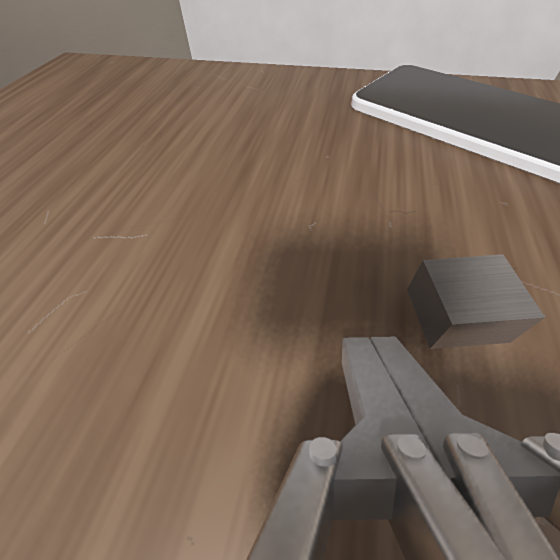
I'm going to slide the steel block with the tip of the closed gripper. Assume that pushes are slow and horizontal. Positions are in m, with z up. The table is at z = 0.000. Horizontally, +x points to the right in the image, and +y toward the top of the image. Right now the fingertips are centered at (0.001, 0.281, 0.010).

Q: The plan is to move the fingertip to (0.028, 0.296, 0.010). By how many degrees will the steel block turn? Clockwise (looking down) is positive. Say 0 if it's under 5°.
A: 0

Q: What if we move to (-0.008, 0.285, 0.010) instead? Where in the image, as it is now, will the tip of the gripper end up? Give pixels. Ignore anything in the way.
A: (340, 337)

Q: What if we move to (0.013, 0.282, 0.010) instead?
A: (409, 348)

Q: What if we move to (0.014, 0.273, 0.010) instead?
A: (416, 374)

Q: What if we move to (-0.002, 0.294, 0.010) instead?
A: (355, 313)

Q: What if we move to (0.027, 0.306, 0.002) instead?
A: (421, 295)
